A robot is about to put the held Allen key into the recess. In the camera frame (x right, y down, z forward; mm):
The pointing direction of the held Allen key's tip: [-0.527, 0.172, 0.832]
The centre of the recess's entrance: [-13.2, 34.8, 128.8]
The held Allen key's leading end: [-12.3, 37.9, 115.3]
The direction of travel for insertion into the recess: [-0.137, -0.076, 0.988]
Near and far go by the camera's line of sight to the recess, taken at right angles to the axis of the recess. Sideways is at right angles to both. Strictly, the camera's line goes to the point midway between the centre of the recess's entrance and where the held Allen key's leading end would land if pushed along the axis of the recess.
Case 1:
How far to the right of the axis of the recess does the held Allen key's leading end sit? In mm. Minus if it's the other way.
-1.2

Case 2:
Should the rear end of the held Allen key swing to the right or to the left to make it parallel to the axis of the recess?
left

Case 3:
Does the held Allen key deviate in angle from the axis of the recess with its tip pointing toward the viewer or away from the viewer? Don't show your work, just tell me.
away
